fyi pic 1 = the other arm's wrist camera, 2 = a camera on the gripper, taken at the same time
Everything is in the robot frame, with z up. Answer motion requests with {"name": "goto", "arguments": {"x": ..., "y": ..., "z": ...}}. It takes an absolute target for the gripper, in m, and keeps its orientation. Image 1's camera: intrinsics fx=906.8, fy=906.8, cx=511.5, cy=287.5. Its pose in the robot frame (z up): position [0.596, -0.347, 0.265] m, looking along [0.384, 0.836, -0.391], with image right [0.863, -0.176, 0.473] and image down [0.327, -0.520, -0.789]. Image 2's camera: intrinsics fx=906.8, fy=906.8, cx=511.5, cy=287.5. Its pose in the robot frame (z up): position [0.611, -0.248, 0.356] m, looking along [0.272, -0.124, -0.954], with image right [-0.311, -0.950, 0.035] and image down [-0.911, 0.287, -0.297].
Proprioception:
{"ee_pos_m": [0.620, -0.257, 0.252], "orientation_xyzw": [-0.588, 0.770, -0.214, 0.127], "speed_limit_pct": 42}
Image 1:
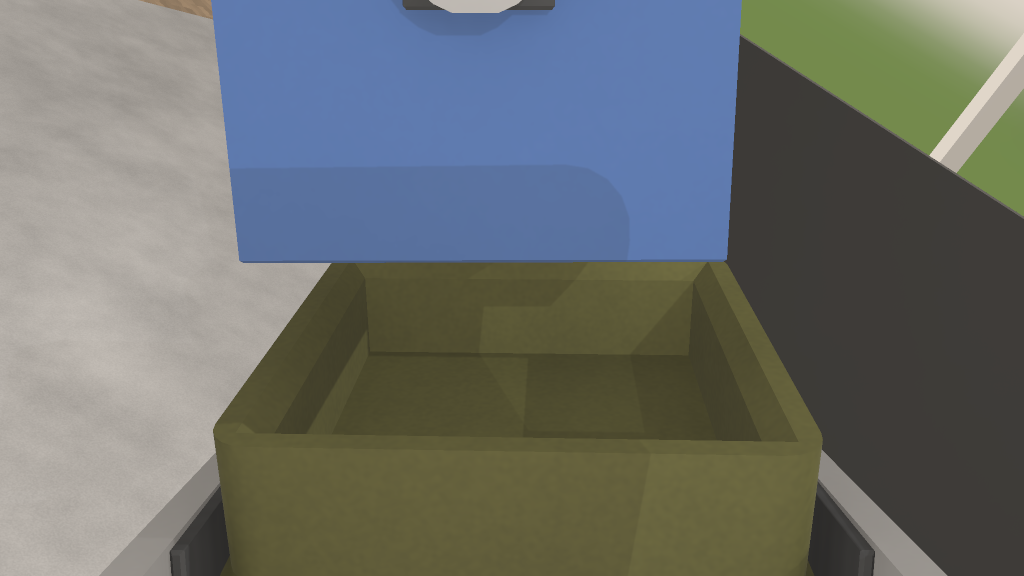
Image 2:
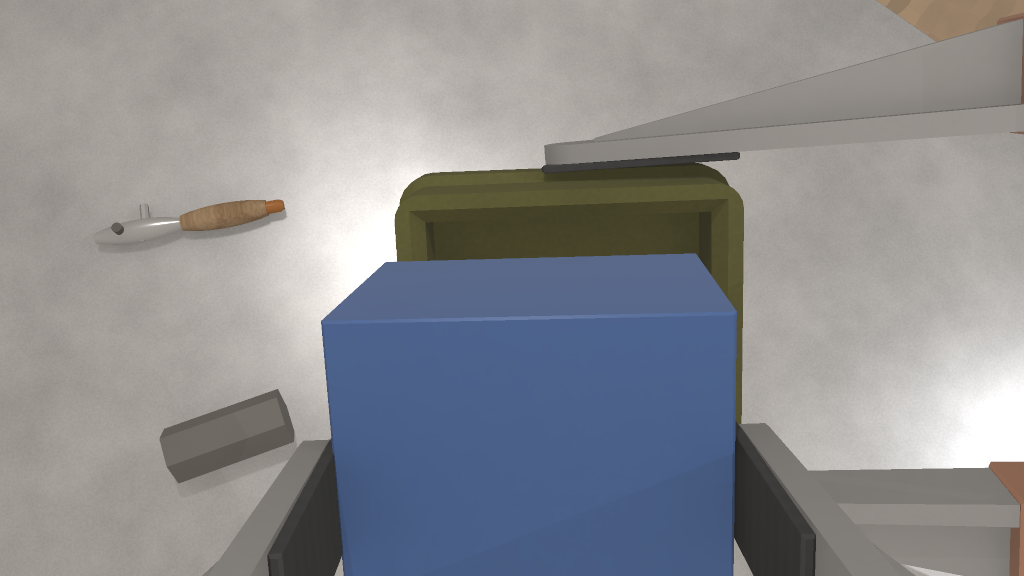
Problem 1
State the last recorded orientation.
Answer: [-0.588, 0.770, -0.214, 0.127]
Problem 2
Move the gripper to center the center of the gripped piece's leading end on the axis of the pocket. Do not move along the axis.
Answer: {"name": "goto", "arguments": {"x": 0.621, "y": -0.262, "z": 0.254}}
